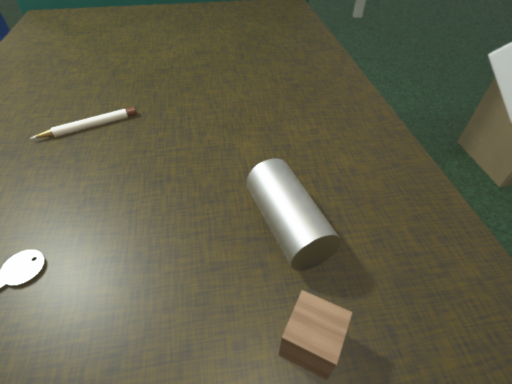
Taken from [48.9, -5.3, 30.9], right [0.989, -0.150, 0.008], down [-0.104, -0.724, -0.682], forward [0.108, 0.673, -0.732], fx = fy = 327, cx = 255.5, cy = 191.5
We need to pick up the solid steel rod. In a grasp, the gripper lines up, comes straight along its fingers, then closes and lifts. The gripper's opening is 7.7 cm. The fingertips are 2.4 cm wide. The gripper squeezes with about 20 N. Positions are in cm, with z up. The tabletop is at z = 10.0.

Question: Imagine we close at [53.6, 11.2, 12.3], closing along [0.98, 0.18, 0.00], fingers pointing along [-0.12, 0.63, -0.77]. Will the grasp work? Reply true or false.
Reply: true
